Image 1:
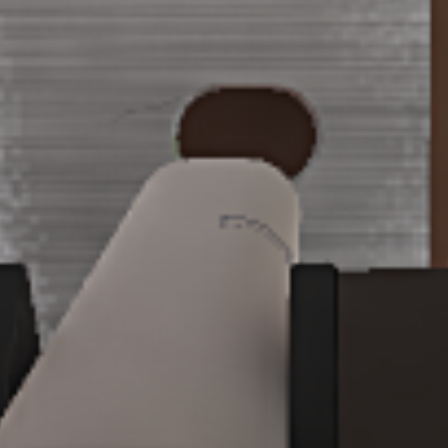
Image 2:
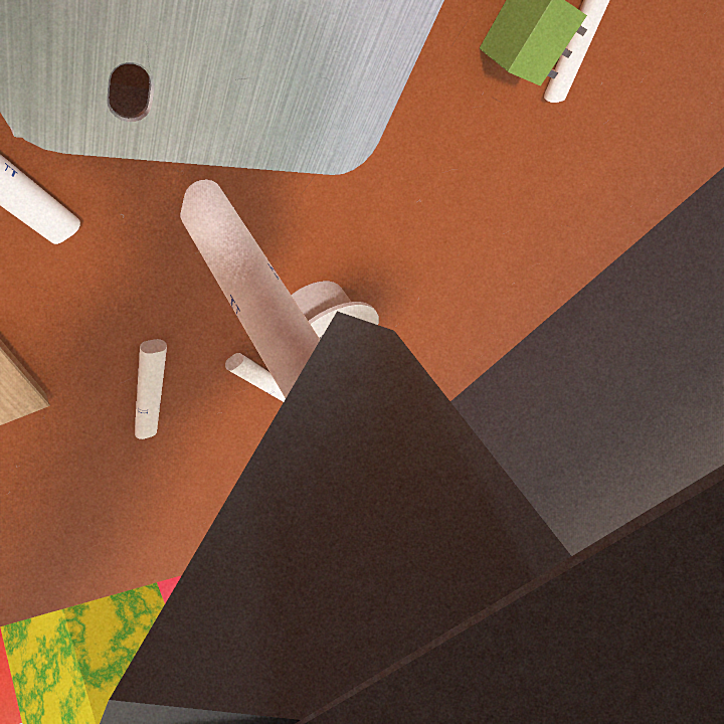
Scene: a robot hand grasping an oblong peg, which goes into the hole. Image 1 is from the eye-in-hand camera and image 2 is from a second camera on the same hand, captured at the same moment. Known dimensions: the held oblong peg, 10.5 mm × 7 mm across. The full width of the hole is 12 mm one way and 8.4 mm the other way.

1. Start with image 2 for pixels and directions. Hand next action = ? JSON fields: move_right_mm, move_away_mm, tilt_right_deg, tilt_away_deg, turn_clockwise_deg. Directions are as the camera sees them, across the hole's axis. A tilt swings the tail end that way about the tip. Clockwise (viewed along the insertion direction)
{"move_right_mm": -0.2, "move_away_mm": 0.2, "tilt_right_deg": 0, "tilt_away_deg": 0, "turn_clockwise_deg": 0}
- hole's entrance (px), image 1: (246, 138)
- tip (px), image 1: (218, 212)
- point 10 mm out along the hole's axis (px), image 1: (241, 153)
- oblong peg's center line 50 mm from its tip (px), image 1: (153, 419)
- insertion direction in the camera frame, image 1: [0.01, -0.18, 0.98]
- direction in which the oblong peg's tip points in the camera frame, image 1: [0.01, -0.18, 0.98]
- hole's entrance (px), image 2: (131, 93)
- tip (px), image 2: (200, 204)
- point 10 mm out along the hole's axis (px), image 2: (146, 118)
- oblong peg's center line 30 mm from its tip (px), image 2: (272, 320)
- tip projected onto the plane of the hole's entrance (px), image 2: (131, 91)
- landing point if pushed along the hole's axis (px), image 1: (242, 138)
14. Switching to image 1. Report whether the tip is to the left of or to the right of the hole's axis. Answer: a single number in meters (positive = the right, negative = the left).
-0.0003
